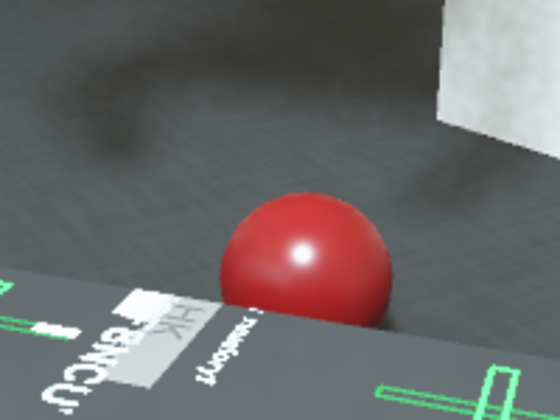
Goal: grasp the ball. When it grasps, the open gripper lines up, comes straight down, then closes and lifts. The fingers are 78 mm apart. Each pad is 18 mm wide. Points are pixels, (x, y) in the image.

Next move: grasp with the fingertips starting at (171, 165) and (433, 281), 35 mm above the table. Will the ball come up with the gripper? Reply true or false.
false
